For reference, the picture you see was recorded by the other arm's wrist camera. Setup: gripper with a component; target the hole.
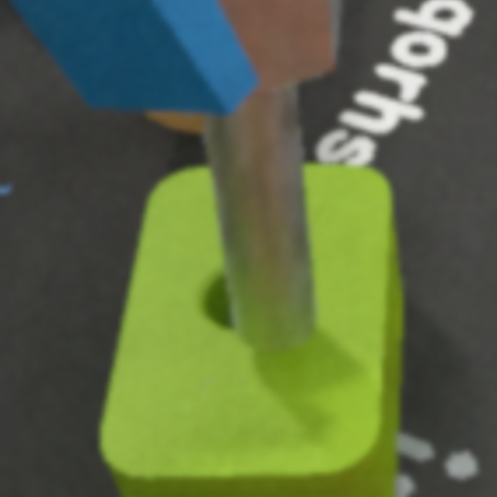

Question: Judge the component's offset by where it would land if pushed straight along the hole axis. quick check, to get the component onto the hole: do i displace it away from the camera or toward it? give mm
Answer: away from the camera, 10.6 mm

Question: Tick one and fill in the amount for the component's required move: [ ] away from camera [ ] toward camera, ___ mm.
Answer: Away from camera, 10.6 mm

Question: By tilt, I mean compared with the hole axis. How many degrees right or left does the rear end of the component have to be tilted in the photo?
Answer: 4.1° left.

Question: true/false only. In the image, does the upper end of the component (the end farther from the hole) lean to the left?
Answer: false

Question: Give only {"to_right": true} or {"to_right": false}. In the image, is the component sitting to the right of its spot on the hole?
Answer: {"to_right": true}

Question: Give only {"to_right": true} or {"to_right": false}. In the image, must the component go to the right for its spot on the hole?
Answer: {"to_right": false}

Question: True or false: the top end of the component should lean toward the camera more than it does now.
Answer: True

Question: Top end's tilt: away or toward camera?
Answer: away
